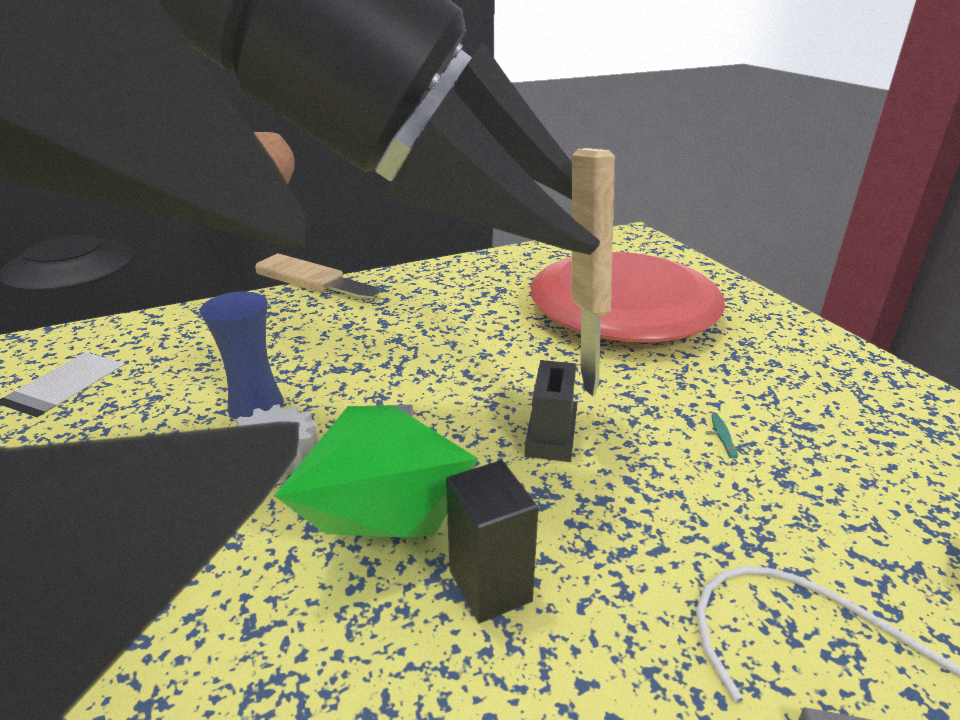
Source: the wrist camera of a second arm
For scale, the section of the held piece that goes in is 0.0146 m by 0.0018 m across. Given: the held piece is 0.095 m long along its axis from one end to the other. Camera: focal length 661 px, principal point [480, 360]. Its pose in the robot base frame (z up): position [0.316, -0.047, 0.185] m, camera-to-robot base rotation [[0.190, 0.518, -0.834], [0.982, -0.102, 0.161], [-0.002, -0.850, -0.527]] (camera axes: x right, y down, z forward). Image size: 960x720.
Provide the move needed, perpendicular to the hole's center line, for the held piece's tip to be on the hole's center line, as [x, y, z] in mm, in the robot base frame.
[-13.7, -10.3, 0.0]

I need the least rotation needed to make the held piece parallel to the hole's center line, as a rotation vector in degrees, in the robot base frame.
[0, 12, 0]

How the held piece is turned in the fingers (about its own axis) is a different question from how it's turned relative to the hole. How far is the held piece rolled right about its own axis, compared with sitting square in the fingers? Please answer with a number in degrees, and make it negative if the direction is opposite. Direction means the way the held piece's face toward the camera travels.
27

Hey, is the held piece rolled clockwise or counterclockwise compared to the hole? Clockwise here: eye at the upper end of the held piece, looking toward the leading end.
Counterclockwise

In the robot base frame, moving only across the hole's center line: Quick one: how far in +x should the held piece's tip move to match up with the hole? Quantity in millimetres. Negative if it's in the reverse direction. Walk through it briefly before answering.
Move right ≈ -14.5 mm, along [0.35, 0.94, 0.00]
Move away from the camera ≈ 9.2 mm, along [-0.94, 0.35, 0.00]
x: -14.5 × 0.35 + 9.2 × -0.94 = -13.7 mm
Answer: -13.7

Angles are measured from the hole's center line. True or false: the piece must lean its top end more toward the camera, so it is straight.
True

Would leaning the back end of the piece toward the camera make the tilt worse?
No

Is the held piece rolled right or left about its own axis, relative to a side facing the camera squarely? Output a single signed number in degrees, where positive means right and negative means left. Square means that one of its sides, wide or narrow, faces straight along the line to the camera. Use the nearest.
24

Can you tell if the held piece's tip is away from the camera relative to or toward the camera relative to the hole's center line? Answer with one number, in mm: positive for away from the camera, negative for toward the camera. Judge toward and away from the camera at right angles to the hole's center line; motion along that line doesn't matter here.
-9.2

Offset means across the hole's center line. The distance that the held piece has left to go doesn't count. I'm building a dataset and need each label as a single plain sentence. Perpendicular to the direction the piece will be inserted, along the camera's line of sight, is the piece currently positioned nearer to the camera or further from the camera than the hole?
It is positioned nearer to the camera.

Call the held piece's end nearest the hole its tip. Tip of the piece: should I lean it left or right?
Left.

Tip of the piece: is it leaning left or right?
Right.

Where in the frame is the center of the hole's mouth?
[555, 379]

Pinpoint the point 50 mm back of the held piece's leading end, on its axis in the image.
[591, 272]

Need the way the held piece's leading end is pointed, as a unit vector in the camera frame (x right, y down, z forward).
[0.05, 0.94, 0.35]

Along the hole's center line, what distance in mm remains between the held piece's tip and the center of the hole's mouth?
1.0 mm

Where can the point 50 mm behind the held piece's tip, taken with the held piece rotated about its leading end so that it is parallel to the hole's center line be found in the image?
[601, 281]

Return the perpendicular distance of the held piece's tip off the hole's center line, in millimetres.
17.2 mm
